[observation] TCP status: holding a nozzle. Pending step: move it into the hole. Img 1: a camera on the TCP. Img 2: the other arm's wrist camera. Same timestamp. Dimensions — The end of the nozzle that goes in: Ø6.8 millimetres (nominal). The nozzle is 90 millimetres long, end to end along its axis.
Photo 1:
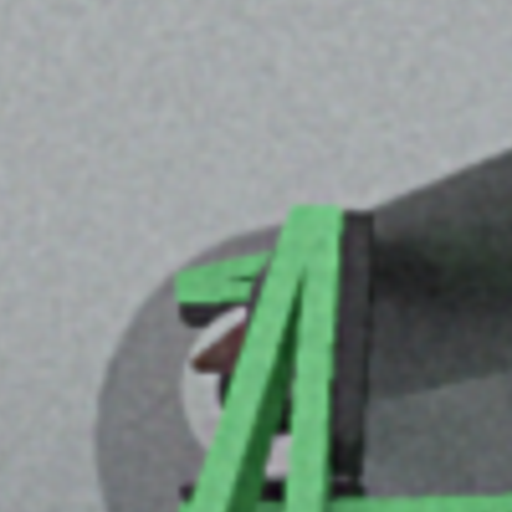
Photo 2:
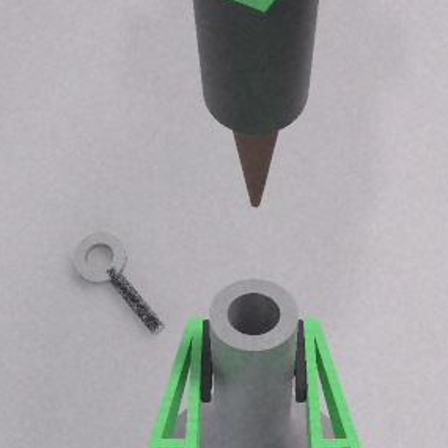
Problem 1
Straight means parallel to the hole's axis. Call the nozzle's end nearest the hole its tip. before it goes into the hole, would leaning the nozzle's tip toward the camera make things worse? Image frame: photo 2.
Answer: no
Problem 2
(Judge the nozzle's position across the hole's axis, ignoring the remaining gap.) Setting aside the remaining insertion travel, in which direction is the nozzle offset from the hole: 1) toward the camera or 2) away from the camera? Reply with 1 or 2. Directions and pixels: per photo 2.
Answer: 2
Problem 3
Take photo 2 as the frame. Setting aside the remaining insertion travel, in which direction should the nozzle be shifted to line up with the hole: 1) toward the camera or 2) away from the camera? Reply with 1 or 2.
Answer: 1
